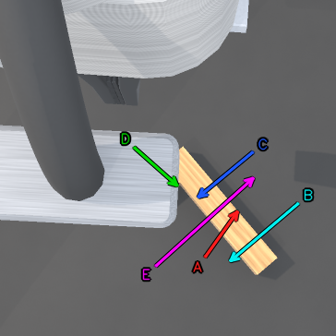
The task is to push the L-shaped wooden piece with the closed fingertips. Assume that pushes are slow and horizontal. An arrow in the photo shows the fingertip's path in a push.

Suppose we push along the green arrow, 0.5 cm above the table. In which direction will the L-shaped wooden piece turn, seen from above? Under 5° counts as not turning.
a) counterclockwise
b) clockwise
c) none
c
